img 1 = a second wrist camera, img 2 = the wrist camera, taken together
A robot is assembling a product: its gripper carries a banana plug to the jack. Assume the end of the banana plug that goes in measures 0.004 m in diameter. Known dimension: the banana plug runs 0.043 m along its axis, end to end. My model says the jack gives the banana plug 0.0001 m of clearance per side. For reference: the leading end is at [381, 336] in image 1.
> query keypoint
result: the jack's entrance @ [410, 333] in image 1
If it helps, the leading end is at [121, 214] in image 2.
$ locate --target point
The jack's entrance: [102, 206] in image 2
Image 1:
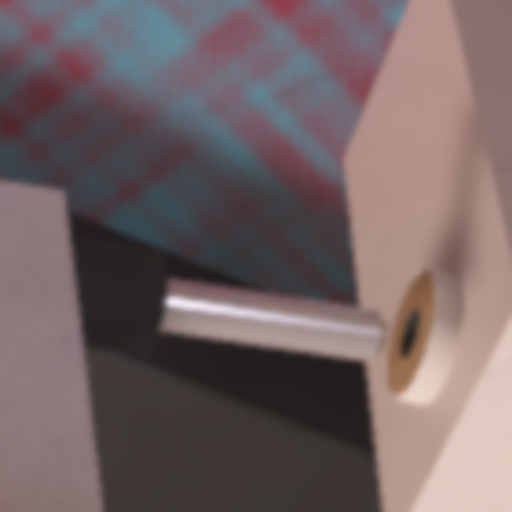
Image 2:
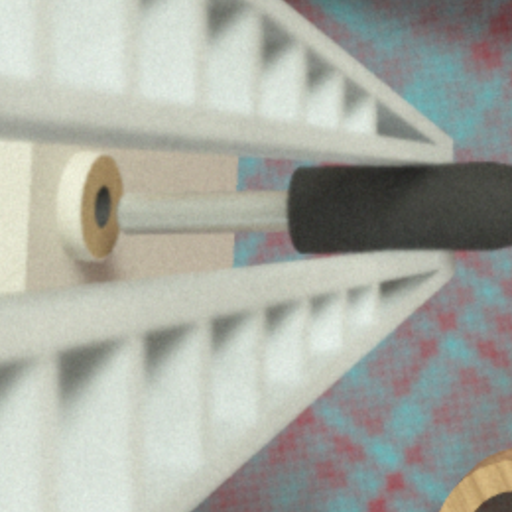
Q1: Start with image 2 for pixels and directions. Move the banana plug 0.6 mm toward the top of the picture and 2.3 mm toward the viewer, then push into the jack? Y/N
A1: No. That move goes the wrong way. Tilt the banana plug's back end 4° toward the bottom of the picture and 4° away from the viewer, pivoting on its leading end. Move the banana plug 0.6 mm toward the top of the picture and 2.3 mm away from the viewer. Then guide it straight in.
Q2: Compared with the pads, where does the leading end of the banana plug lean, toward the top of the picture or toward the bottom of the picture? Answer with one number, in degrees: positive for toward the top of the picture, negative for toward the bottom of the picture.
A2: 0
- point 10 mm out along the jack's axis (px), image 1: [289, 302]
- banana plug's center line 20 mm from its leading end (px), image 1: [129, 299]
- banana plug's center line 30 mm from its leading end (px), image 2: [425, 207]
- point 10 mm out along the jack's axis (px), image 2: [202, 211]
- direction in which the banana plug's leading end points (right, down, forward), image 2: [-0.99, 0.03, 0.13]
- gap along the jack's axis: 2.9 mm
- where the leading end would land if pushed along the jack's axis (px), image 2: [92, 213]
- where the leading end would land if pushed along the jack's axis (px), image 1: [416, 345]
